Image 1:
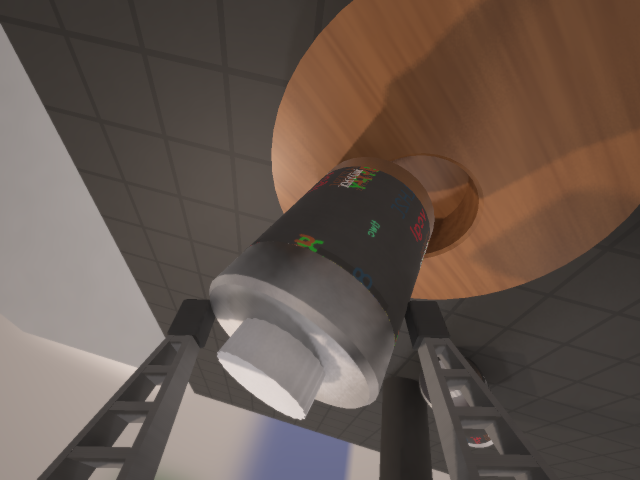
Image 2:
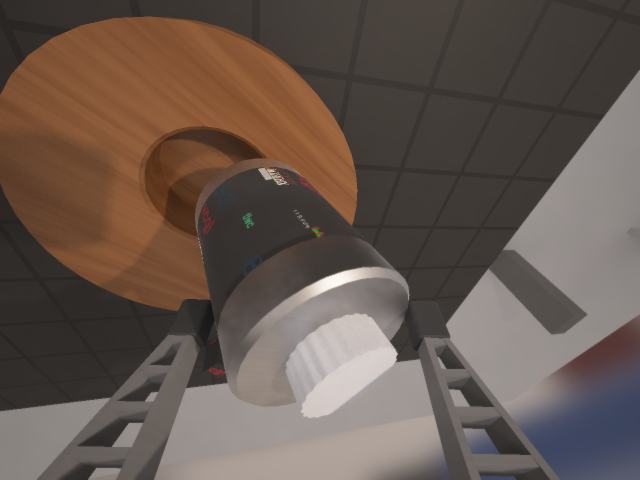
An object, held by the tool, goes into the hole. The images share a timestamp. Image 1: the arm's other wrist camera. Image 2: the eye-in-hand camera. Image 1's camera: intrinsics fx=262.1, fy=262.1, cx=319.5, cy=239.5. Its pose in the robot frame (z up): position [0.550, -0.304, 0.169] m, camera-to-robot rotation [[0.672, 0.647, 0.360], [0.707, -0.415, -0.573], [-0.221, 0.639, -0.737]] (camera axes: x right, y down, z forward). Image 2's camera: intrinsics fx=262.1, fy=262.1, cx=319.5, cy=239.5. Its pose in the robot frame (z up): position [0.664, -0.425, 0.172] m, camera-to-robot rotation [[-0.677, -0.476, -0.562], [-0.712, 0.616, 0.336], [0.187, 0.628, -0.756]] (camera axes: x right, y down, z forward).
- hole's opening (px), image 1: (411, 214)
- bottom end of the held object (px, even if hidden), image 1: (372, 212)
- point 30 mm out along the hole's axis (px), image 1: (414, 247)
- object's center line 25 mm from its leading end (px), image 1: (354, 239)
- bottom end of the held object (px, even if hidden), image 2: (258, 214)
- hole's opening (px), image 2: (214, 194)
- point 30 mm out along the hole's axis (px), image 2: (207, 225)
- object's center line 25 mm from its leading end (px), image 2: (272, 239)
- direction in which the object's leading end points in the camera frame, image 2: [-0.44, -0.56, 0.70]
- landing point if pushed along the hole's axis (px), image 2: (258, 201)
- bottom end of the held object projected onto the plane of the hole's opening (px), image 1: (373, 199)

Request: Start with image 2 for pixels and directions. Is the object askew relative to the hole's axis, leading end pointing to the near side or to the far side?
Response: far side

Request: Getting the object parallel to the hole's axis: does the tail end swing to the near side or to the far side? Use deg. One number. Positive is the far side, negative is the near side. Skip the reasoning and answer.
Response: 5

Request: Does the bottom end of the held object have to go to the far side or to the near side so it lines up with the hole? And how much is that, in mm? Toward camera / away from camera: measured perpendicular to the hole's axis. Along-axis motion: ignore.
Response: near side, 0.3 mm

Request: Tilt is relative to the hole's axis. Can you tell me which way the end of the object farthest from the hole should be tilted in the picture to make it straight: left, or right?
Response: Left

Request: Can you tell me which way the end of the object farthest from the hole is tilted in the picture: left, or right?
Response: Right

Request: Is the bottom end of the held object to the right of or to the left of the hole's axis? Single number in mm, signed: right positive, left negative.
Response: 24.2

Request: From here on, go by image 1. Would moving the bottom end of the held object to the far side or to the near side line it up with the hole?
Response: far side
